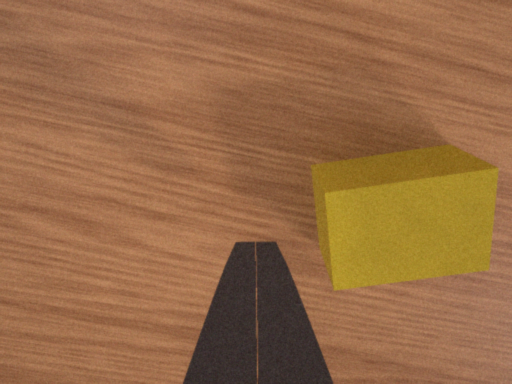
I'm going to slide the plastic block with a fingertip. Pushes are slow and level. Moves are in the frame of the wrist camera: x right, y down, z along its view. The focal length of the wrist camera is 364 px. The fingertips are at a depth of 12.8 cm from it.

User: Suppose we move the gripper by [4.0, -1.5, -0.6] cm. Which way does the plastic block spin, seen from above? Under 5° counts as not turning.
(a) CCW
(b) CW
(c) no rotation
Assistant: b

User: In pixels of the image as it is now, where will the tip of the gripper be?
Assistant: [375, 206]

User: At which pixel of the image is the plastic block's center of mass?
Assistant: [394, 214]

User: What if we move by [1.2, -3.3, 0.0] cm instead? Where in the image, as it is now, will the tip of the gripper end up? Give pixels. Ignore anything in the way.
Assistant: [290, 154]
